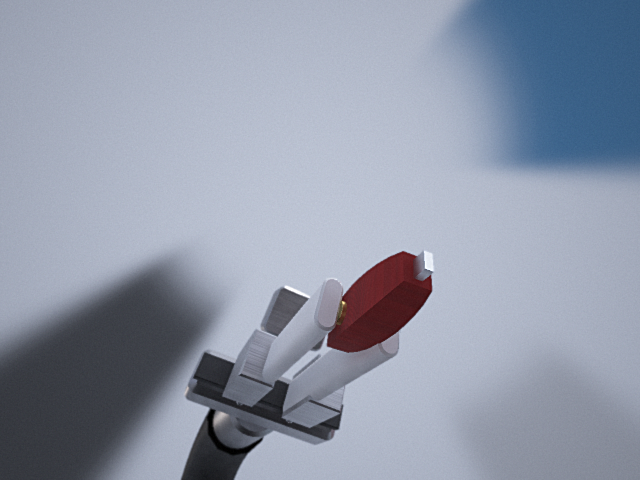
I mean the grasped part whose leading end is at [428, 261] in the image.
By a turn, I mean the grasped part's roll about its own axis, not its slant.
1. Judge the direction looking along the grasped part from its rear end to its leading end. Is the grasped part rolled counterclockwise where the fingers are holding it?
No
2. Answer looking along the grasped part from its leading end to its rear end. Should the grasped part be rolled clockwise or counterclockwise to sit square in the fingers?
Clockwise
